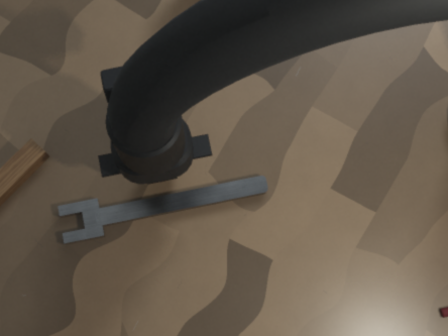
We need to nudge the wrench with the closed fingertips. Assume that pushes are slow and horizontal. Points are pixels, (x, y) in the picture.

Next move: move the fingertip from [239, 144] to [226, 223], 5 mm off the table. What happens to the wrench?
It slides, and turns clockwise by about 25° (seen from above).
